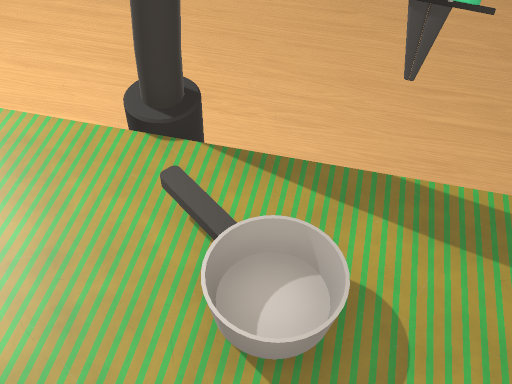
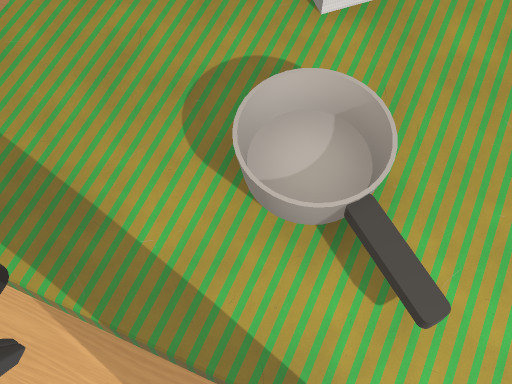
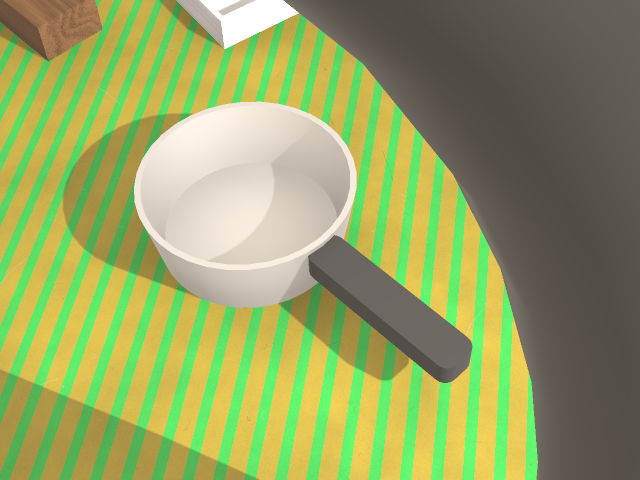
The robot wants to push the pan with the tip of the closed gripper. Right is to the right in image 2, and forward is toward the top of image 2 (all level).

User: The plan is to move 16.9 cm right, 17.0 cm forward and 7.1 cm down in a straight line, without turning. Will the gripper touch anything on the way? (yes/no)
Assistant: yes
